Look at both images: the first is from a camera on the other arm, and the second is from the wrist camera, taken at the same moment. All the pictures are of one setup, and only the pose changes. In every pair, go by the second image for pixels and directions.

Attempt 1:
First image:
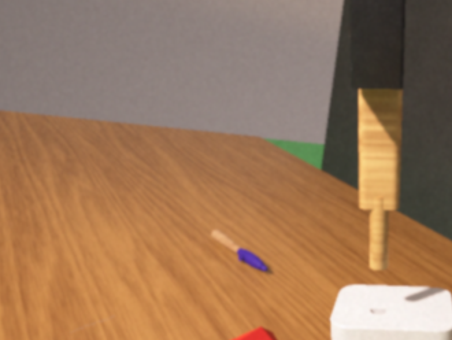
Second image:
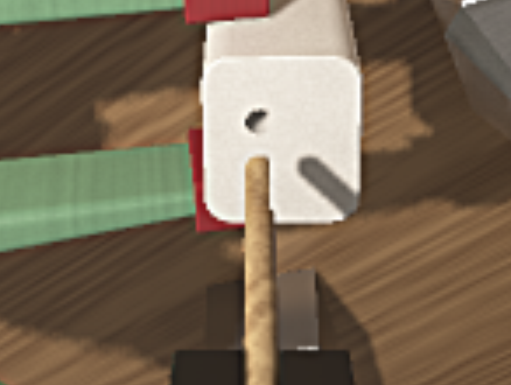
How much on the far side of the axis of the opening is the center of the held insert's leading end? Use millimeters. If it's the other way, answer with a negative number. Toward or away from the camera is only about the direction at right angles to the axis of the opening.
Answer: 0.0
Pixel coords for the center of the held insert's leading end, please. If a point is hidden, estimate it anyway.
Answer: (260, 167)
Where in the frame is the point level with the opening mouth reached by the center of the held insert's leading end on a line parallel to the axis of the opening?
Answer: (259, 121)

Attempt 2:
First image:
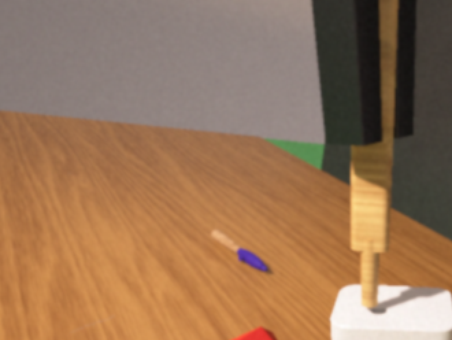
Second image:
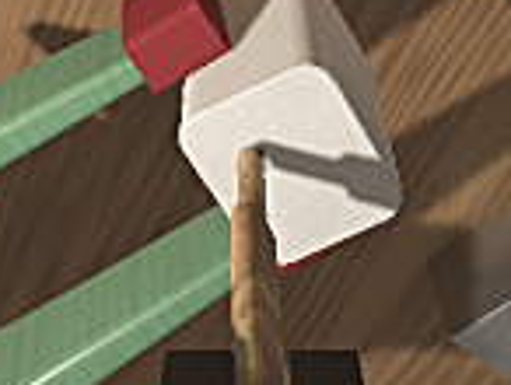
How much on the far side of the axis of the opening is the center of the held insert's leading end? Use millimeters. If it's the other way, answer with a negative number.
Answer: -2.1
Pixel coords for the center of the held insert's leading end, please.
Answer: (251, 157)
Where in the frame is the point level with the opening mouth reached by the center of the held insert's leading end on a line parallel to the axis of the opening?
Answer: (251, 149)

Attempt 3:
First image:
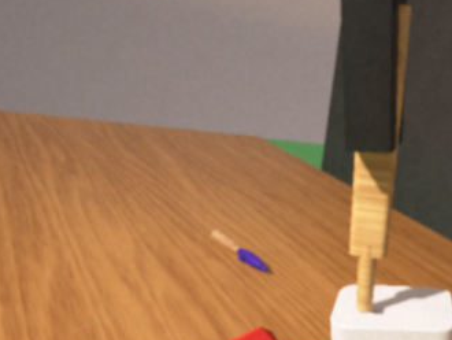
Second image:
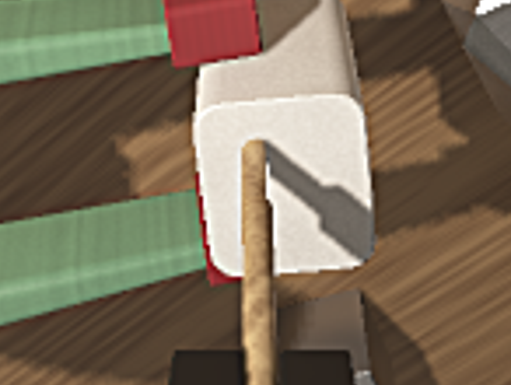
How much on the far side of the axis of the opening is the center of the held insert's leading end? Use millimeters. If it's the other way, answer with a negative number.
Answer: -3.7
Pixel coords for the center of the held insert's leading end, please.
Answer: (256, 150)
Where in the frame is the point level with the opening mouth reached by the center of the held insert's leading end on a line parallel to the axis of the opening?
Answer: (256, 148)

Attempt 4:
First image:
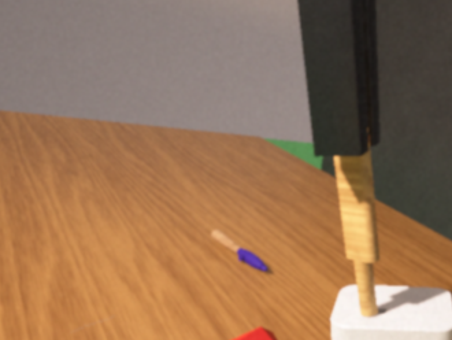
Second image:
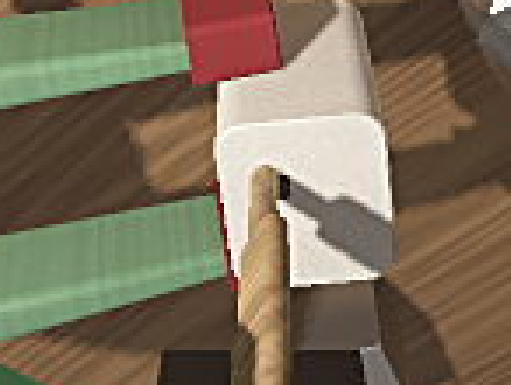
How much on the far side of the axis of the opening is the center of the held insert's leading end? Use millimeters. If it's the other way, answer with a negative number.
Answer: -2.1
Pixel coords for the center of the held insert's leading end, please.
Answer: (265, 177)
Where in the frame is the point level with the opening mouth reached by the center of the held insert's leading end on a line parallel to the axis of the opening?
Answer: (265, 176)

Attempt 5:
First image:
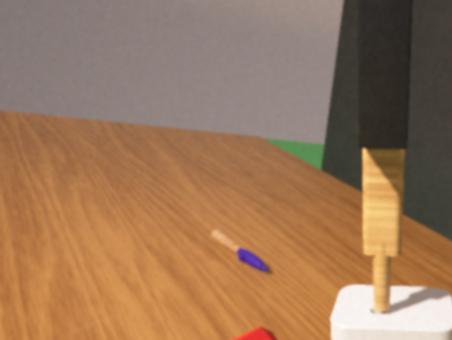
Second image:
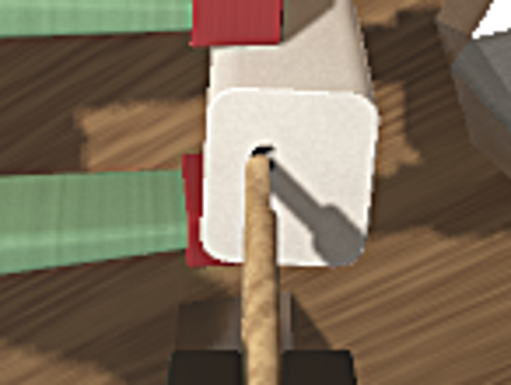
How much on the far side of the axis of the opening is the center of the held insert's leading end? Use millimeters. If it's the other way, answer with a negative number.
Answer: 0.8
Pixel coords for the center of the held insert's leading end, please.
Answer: (259, 167)
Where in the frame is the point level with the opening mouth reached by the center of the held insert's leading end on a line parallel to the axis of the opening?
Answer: (259, 162)

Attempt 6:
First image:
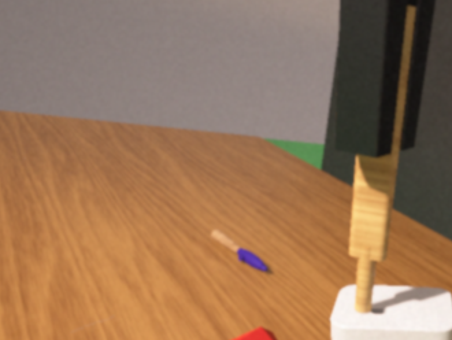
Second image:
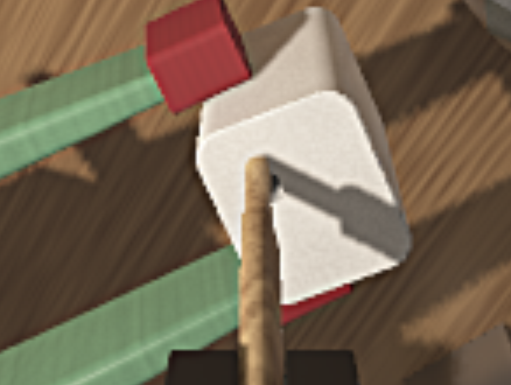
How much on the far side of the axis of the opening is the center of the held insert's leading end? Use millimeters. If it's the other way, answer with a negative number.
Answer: -3.7
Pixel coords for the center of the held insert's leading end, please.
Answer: (260, 167)
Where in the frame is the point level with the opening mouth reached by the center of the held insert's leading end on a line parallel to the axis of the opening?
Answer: (260, 166)
